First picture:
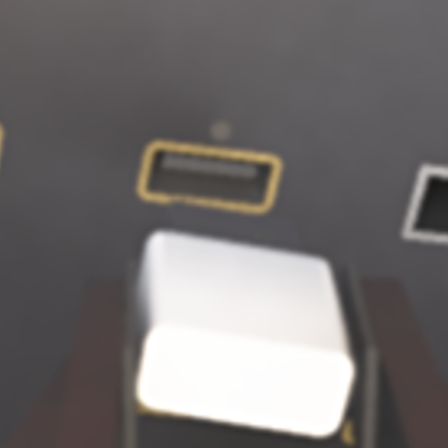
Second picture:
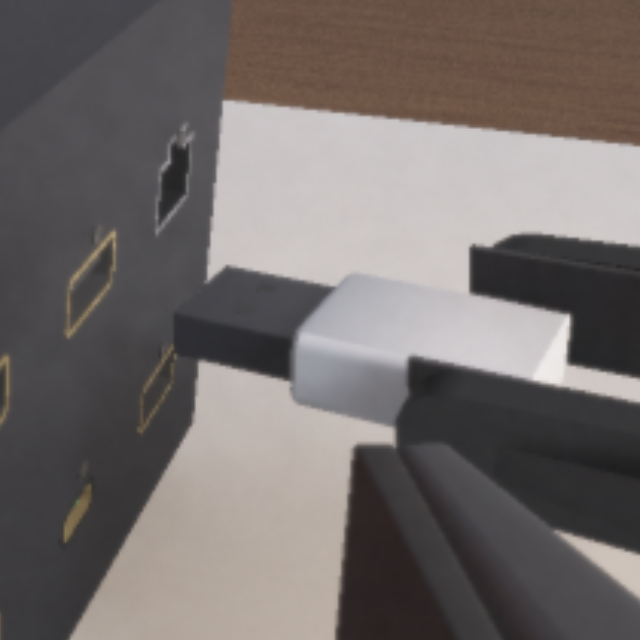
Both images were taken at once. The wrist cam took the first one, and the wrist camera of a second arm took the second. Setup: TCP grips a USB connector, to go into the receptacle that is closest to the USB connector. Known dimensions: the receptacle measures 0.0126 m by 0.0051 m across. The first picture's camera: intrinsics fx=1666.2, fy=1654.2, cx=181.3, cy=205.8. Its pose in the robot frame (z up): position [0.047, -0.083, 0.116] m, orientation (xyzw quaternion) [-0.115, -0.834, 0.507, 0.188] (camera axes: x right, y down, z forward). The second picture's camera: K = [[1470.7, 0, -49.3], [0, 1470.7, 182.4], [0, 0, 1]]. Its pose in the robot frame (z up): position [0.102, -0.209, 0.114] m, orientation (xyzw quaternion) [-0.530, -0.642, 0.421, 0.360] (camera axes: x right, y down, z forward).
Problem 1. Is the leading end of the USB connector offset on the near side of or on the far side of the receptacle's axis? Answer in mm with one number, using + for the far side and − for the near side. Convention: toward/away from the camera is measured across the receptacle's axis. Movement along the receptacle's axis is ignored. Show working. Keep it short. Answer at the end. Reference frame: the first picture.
The first picture: tip at x=227, y=229, receptacle at x=209, y=177
The second picture: tip at x=199, y=308, receptacle at x=91, y=282
Let g be the gap along the axis, d the offset away from the first picture's camera, and s the offset to the right in the first picture
s ≈ -0.2 mm
In the first picture it looks 5.2 mm out along the axis: 0.46 g + 0.89 d = 5.2
In the second picture it looks 10.5 mm out along the axis: 0.96 g + 0.23 d + 0.15 s = 10.5
Solving: g = 10.9 mm, d = 0.2 mm
So: 0.2
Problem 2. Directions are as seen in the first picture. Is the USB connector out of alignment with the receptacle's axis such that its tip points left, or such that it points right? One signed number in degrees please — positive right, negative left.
5
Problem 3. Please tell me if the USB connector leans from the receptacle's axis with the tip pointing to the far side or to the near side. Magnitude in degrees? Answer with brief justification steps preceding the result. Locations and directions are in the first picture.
If it were straight, the USB connector would be seen about 29° from end-on
It's seen about 22° from end-on
Its tail end leans 29 - 22 = 7° to the near side, so its tip points to the far side
So: 7 degrees to the far side
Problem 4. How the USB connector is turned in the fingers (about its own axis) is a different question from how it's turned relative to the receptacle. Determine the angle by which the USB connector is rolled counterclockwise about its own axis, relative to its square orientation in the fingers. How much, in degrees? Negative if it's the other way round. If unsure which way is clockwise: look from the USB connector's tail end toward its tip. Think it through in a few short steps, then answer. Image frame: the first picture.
Across its tip, its midline runs from x=165, y=218 to x=289, y=240
Square in the fingers, that would run from x=164, y=229 to x=291, y=229
So it's rolled about 11° clockwise
So: -11
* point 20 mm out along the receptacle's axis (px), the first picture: x=246, y=273
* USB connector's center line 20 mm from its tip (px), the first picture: x=237, y=318
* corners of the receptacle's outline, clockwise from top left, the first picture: x=153, y=147, x=275, y=162, x=264, y=207, x=143, y=193
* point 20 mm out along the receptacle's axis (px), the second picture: x=294, y=325
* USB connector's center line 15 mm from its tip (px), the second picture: x=353, y=341
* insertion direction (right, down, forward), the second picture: [-0.91, -0.17, 0.38]
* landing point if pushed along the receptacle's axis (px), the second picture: x=91, y=285
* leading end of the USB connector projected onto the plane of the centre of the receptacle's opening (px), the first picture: x=208, y=179
